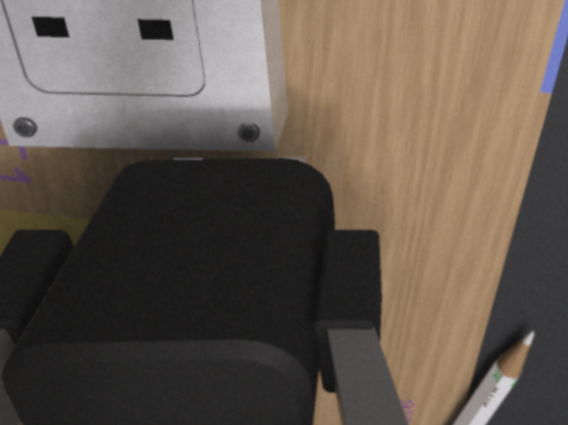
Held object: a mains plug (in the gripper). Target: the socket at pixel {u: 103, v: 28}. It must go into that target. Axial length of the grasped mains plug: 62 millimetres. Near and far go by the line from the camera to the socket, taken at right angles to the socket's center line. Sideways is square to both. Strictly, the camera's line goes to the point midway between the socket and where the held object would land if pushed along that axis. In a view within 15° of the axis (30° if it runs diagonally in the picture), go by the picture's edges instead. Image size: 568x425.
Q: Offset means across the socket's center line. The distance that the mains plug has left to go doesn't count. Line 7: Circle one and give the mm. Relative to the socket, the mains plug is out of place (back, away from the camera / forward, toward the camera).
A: Back, away from the camera, 3.7 mm

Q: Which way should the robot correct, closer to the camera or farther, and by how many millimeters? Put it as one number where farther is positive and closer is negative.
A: -3.7 mm

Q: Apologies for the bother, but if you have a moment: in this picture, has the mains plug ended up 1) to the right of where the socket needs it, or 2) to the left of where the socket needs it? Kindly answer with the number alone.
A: 1
